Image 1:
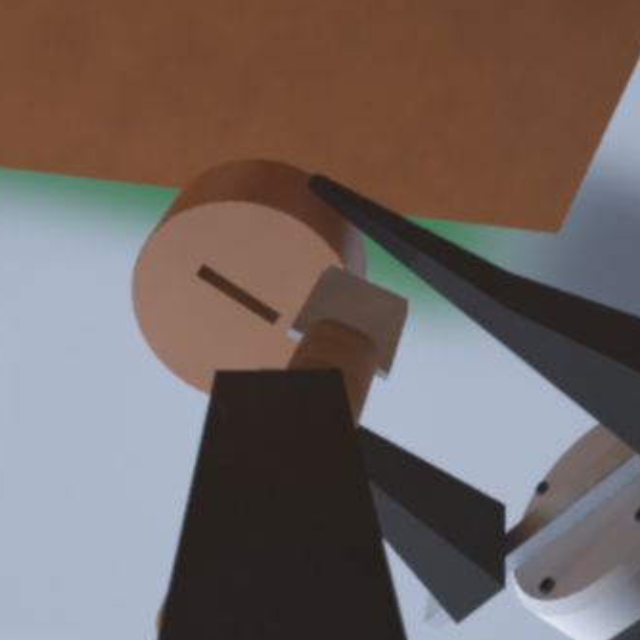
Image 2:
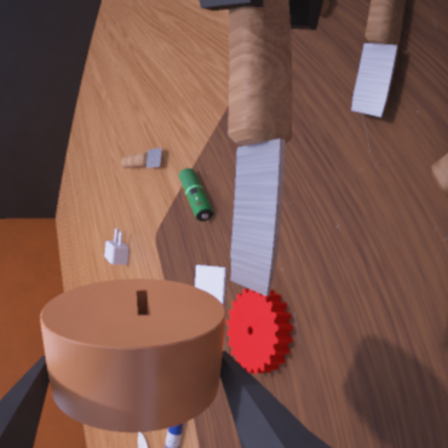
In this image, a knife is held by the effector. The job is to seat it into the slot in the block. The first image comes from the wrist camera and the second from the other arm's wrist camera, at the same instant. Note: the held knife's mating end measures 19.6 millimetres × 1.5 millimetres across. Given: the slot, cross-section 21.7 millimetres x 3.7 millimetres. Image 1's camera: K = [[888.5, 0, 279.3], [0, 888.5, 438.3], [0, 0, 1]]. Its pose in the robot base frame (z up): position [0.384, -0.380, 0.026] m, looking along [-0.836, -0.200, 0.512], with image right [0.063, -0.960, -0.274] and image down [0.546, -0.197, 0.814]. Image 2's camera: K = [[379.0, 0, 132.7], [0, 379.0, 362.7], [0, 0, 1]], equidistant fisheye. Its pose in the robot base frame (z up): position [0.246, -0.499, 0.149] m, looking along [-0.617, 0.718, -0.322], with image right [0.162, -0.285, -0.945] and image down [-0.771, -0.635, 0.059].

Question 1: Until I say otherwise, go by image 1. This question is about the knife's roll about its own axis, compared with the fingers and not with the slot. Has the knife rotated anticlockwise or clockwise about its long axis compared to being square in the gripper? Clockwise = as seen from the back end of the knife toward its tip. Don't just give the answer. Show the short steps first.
Across its tip, its midline runs from [330, 265] to [407, 300]
Square in the fingers, that would run from [327, 278] to [410, 288]
So it's rolled about 19° clockwise
So: Clockwise

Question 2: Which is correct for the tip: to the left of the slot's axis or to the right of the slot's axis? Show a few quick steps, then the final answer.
Tip at [368, 283], slot at [238, 294]
Gap along the axis ≈ 10.9 mm
Pushed straight in, it lands at [373, 260]
Its miss has a component of 117.4 px to the right
Scale that way ≈ 4.38 px/mm
Offset = 117.4 / 4.38 = 26.8 mm
So: Right

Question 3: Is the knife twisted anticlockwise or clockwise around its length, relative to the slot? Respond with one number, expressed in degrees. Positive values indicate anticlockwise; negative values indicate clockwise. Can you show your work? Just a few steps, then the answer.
Across its tip, its midline runs from [330, 265] to [407, 300]
Matched to the slot, that would run from [335, 257] to [402, 308]
So it's rolled about 13° anticlockwise
So: 13

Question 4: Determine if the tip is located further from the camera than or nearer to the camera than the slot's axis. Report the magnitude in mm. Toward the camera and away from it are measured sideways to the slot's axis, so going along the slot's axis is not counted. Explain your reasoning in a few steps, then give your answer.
Image 1: tip at [368, 283], slot at [238, 294]
Image 2: tip at [248, 287], slot at [142, 301]
Let g be the gap along the axis, d the offset away from image 1's camera, and s the offset to the right in image 1
s ≈ 26.8 mm
In image 1 it looks -13.6 mm out along the axis: 0.51 g + 0.85 d - 0.11 s = -13.6
In image 2 it looks 3.5 mm out along the axis: 0.94 g - 0.11 d - 0.33 s = 3.5
Solving: g = 10.9 mm, d = -19.1 mm
So: Nearer, 19.1 mm

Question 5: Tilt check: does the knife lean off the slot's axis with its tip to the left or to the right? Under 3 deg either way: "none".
Right

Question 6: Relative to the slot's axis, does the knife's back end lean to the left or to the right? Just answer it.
Left

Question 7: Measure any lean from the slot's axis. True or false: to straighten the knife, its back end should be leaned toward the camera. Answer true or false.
false

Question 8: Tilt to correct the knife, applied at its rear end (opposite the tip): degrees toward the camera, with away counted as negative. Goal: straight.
-5°

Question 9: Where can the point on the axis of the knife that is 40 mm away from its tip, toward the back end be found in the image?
[334, 363]

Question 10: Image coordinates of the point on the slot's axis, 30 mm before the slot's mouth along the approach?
[209, 362]

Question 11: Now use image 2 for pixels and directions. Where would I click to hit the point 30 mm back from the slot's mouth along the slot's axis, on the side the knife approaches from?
[141, 202]

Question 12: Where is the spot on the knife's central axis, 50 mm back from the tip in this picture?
[260, 93]

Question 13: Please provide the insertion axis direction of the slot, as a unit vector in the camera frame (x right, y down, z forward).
[0.03, 0.87, 0.50]

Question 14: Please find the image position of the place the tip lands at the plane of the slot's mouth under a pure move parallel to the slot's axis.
[244, 327]
